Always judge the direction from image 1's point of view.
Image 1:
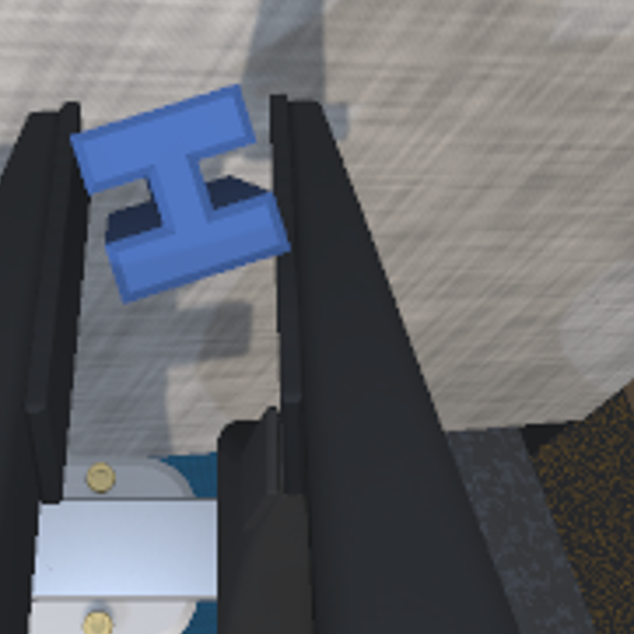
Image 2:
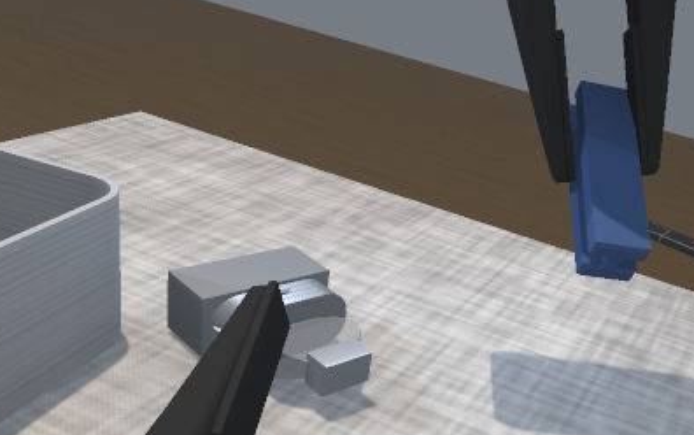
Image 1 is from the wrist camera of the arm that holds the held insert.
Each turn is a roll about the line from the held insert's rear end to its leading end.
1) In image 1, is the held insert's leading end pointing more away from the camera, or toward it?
away
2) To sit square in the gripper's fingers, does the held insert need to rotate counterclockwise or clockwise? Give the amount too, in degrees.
clockwise, 15°
